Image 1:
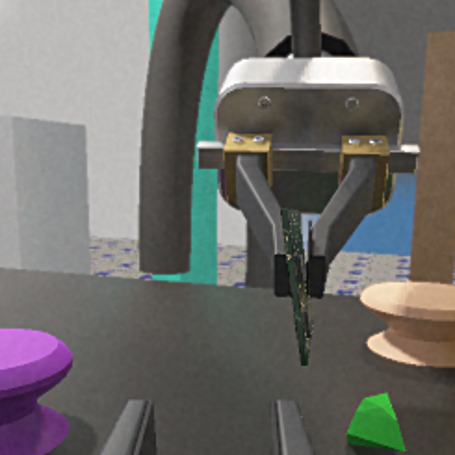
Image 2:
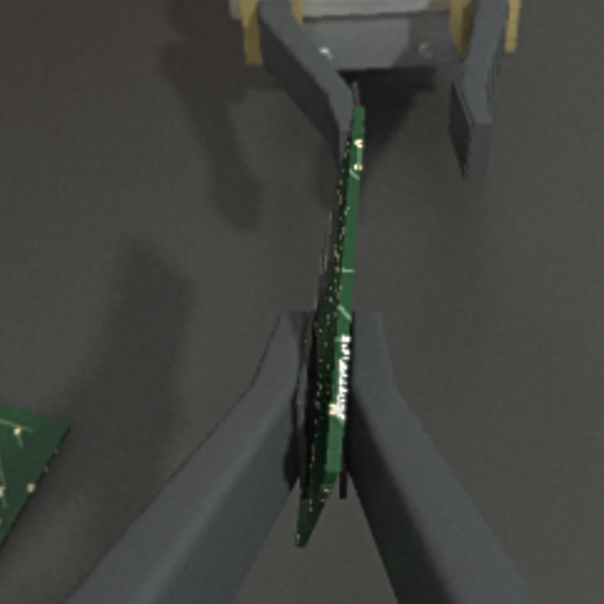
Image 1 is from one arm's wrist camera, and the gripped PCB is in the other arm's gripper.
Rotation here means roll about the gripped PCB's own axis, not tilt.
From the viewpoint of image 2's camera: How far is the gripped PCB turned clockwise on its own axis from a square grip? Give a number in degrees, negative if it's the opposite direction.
10

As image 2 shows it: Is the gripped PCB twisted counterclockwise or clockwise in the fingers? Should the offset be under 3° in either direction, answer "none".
Clockwise

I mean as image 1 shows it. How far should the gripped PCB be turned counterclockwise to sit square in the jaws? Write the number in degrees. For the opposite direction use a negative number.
-10
